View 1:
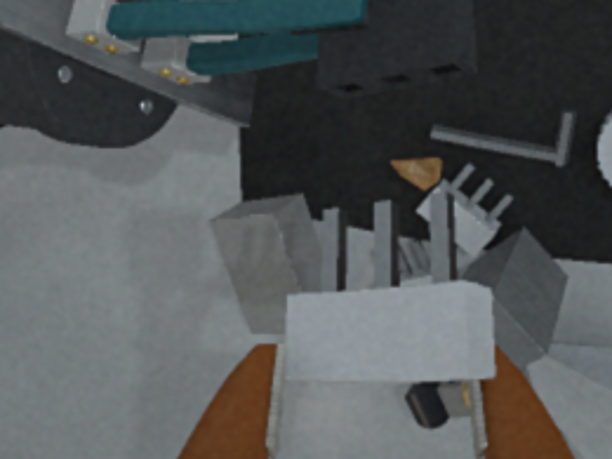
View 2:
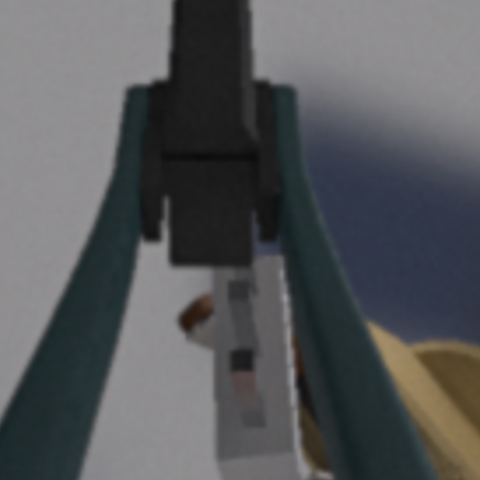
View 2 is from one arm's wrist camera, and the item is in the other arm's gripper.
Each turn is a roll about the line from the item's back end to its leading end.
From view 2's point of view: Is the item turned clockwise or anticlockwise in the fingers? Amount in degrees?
clockwise, 30 deg
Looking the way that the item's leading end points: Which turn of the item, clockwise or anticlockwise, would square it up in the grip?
clockwise
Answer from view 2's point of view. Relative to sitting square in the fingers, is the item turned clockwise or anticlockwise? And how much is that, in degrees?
clockwise, 30 deg
